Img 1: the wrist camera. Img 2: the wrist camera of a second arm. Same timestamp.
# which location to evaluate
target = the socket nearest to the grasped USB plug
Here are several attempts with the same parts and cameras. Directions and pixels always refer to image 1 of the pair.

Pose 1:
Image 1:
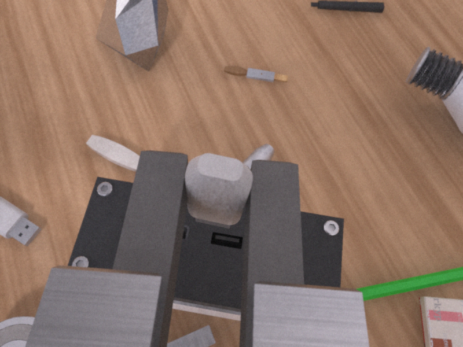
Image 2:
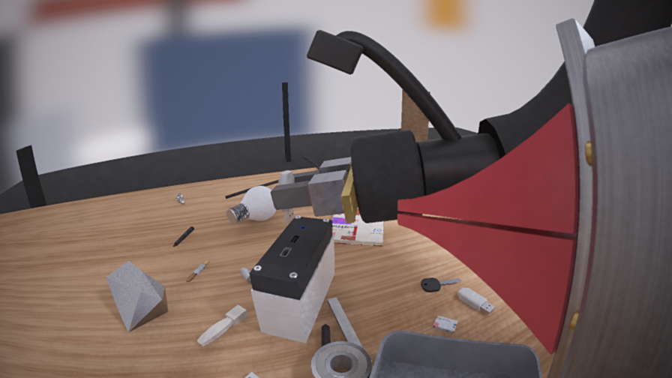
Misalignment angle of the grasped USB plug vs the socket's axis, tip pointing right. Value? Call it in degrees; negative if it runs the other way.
-3
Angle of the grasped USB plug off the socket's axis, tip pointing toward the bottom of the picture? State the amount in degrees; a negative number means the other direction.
0
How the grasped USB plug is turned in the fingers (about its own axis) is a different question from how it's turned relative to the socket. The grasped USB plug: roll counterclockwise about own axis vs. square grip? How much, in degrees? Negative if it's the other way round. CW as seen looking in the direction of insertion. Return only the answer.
-7
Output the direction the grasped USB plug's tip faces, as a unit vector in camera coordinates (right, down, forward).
[-0.08, 0.39, 0.92]
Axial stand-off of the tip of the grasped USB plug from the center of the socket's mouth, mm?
22 mm

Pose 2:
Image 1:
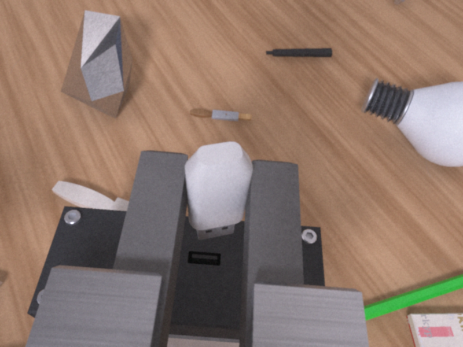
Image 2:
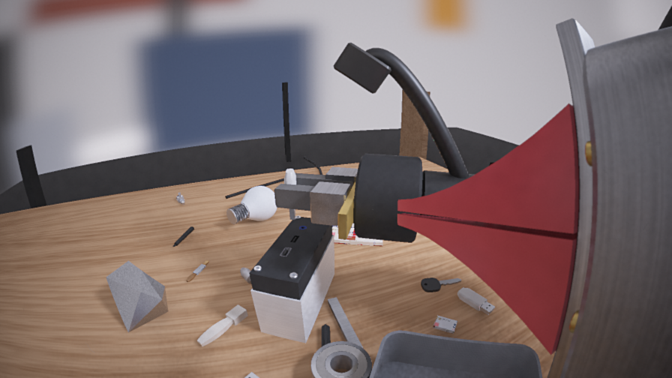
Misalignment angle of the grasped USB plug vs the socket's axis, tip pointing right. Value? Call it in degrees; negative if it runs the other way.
0
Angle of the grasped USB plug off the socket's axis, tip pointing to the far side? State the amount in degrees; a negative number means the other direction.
0
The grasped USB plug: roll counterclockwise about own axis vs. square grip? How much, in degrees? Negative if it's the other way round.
+17
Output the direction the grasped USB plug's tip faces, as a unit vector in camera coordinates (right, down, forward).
[-0.06, 0.55, 0.83]
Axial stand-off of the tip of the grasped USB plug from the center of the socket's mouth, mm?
22 mm

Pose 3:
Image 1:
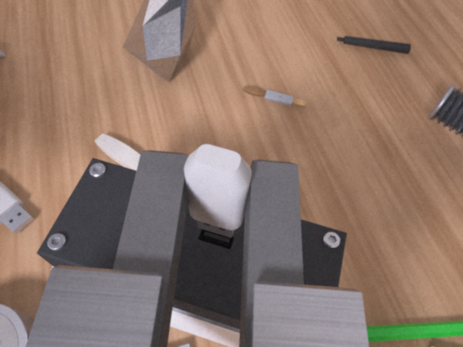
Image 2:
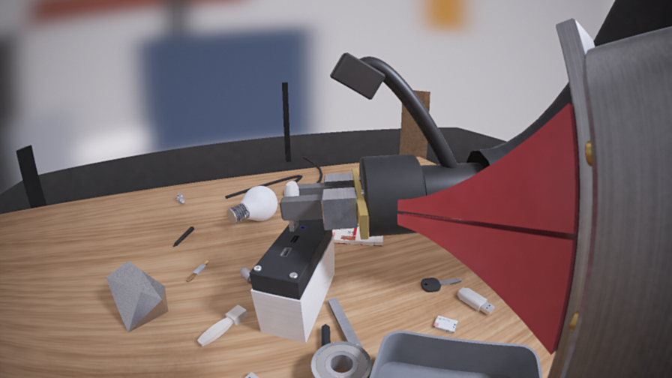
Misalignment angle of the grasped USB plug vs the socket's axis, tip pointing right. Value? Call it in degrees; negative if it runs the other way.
0
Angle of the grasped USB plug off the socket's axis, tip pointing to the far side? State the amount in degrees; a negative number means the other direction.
0
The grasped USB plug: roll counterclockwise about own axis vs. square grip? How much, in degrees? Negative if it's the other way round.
-13
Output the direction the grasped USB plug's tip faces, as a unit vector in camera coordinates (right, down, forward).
[-0.04, 0.50, 0.86]
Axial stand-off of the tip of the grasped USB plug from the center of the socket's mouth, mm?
11 mm
